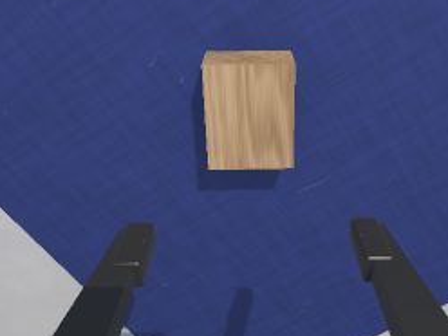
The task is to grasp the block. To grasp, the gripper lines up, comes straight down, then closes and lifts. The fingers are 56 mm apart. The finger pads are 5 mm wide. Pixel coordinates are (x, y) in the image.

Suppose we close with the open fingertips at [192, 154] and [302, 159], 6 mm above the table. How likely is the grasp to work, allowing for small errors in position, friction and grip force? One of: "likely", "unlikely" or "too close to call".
unlikely
